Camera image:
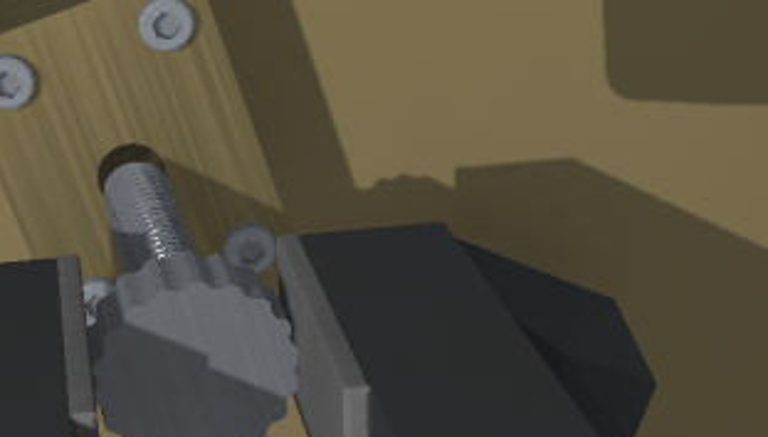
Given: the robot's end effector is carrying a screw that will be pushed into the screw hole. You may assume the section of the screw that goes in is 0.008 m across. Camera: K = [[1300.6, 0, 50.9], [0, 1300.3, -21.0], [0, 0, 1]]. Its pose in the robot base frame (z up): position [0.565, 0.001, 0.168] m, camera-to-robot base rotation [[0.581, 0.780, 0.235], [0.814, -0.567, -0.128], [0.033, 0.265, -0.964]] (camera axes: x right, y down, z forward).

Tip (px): (135, 190)
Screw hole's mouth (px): (131, 175)
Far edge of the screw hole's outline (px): (138, 206)
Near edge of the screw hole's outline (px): (124, 144)
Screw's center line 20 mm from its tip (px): (164, 278)
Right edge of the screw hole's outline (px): (165, 168)
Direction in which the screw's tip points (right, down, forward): [-0.09, -0.30, 0.95]
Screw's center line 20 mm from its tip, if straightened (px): (153, 273)
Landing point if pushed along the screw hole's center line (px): (131, 176)
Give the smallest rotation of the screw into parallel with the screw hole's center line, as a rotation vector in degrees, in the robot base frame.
[1, -3, 0]
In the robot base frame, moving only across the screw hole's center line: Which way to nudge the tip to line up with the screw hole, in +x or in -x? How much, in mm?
0.0 mm
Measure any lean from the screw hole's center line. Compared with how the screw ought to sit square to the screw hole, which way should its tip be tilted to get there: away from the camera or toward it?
Away from the camera
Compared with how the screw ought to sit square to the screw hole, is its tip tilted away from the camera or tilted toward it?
Toward it
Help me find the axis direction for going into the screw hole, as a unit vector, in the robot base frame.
[0.00, 0.00, -1.00]
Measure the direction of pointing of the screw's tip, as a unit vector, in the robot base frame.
[-0.06, -0.03, -1.00]
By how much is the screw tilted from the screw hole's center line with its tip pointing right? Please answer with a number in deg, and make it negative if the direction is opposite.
-3
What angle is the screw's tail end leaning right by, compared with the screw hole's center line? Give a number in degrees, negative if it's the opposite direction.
3
